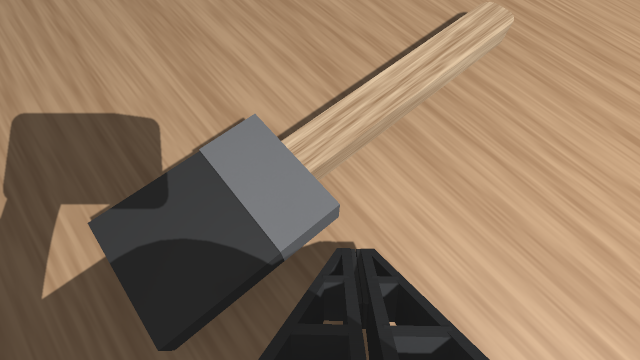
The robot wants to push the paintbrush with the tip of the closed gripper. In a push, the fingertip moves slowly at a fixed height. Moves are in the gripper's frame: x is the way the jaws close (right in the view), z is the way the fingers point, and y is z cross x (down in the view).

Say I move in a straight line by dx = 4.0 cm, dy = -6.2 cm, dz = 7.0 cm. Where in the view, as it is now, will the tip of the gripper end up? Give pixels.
(436, 58)

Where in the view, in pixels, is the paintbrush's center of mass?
(305, 157)

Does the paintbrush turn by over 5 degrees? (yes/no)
yes

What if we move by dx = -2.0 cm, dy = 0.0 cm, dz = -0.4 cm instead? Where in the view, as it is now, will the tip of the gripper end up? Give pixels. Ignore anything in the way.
(296, 267)
